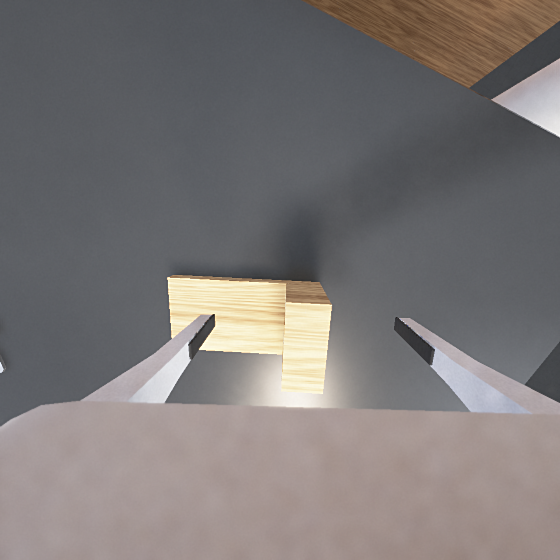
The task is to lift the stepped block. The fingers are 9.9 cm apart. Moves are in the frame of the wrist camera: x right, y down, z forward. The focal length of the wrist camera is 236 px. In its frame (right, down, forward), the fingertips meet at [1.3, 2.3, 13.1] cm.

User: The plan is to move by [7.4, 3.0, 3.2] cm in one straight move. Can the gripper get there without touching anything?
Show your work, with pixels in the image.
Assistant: Path of the gripper's tip: [303, 321] to [406, 356]
Height above the table: 5.7 cm to 3.1 cm
After 4.6 cm, a finger hits the stepped block at [284, 352].
Answer: No
